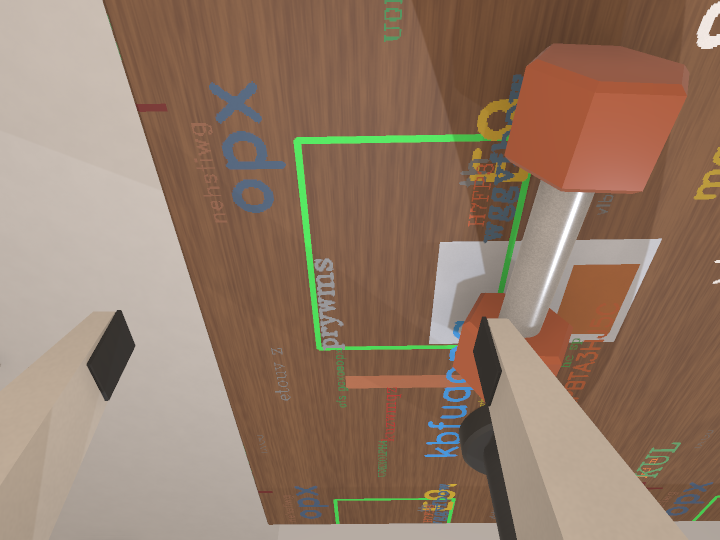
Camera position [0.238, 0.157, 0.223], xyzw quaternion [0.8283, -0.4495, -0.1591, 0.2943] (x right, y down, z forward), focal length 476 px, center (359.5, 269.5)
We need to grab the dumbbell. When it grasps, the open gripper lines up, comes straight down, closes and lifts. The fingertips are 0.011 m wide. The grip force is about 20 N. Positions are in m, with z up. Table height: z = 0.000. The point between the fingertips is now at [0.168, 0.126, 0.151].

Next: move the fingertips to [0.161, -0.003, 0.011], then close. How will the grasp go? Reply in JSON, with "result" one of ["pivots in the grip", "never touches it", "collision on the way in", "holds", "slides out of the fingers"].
{"result": "holds"}

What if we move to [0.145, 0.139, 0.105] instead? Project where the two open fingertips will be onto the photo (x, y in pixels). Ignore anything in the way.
[121, 246] and [365, 251]

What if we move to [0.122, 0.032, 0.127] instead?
[369, 448] and [568, 451]
